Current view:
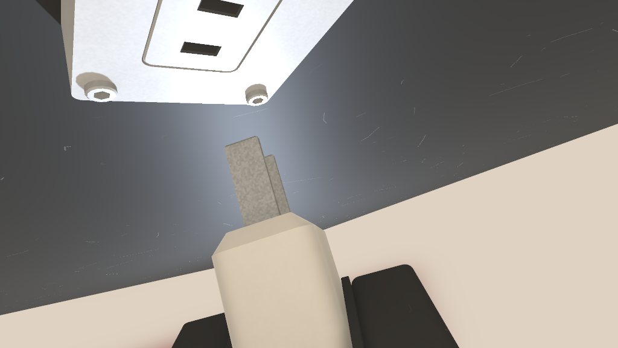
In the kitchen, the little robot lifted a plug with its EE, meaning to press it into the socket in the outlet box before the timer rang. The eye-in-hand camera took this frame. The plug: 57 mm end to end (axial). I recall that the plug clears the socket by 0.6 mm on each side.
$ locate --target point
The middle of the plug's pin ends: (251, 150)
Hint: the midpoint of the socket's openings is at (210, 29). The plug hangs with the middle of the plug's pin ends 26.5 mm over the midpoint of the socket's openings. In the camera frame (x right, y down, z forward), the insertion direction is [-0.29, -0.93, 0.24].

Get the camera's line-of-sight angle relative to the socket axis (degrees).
51 deg
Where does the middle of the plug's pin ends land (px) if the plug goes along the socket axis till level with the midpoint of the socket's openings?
(220, 39)
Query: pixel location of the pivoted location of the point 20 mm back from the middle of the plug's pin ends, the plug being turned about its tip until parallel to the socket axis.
(278, 249)
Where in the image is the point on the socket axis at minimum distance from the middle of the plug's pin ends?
(241, 146)
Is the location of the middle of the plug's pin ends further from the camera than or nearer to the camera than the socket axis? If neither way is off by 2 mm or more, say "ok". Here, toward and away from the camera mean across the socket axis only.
further
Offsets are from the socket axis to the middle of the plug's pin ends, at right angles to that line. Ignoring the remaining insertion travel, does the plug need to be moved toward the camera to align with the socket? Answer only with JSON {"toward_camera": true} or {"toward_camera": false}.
{"toward_camera": true}
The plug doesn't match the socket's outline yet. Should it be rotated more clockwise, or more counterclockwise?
It should be rotated more clockwise.
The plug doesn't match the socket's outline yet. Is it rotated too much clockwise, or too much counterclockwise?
It's rotated too much counterclockwise.
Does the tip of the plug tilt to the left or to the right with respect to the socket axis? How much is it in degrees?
0 deg
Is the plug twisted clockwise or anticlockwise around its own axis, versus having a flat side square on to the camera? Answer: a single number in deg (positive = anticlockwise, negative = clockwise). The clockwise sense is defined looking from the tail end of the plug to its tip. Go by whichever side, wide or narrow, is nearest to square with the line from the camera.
11
